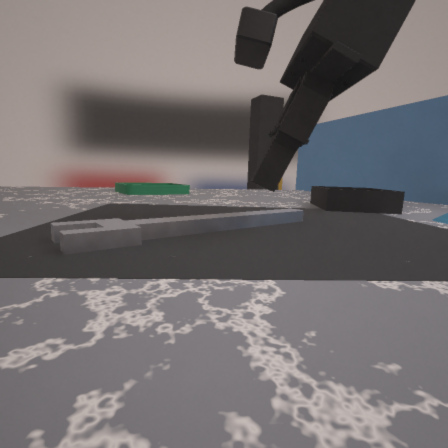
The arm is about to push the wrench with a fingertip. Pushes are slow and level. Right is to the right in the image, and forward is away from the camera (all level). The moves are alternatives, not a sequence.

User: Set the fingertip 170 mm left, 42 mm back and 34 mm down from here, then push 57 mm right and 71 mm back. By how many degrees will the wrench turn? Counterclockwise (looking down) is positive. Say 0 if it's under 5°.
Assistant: 27

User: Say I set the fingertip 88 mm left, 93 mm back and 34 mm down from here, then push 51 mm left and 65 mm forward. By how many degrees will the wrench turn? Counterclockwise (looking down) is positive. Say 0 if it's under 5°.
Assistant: -28

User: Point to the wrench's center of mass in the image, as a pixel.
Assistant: (201, 223)

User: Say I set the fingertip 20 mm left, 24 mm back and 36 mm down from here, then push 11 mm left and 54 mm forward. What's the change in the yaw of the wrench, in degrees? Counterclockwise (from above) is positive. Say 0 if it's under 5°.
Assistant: 19

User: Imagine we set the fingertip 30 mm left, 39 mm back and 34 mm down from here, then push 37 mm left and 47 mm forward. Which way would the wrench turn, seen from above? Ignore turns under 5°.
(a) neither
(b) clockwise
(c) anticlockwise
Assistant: c

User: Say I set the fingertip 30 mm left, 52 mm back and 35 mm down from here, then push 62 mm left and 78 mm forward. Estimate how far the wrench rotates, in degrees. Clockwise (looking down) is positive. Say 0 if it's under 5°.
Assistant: 28

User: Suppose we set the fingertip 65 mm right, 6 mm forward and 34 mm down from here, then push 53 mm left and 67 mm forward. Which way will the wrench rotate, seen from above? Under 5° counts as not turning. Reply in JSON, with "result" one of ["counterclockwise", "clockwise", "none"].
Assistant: {"result": "counterclockwise"}
